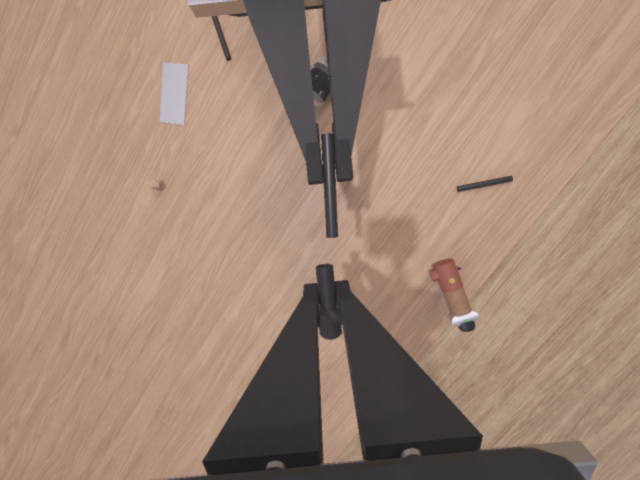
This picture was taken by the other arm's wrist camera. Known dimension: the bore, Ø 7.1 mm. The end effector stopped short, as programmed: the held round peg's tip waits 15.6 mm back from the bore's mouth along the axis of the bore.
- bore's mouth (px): (324, 265)
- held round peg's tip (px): (332, 237)
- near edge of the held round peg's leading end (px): (332, 238)
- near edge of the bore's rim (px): (324, 267)
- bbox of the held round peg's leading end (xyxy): [326, 236, 338, 238]
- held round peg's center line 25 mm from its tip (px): (330, 192)
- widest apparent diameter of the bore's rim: 12 px
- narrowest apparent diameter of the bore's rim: 3 px
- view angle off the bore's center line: 76°
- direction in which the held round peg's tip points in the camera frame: [0.05, 0.99, 0.14]
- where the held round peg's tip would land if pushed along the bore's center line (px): (334, 264)
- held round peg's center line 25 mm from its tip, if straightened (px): (328, 192)
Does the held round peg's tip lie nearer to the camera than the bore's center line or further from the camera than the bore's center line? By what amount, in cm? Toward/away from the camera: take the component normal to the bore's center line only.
Unclear from this view: somewhere between 0.70 cm nearer and 0.40 cm further. A closer look or another angle would help.
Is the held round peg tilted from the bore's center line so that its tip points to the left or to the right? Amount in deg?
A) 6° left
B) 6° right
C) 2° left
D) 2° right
C
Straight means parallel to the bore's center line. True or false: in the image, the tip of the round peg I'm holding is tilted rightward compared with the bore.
False
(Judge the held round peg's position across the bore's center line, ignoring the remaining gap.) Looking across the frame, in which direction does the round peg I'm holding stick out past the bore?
To the right.
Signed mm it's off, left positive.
-6.0 mm
